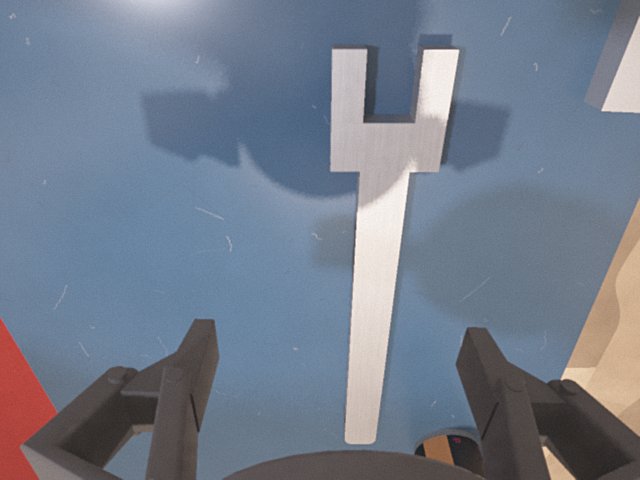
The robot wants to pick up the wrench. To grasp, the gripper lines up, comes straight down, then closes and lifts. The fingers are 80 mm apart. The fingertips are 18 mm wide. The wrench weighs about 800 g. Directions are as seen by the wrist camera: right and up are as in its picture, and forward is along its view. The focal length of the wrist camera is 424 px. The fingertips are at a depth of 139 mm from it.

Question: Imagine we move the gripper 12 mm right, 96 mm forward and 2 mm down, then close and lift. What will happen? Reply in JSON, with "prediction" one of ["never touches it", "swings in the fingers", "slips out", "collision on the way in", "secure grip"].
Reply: {"prediction": "never touches it"}
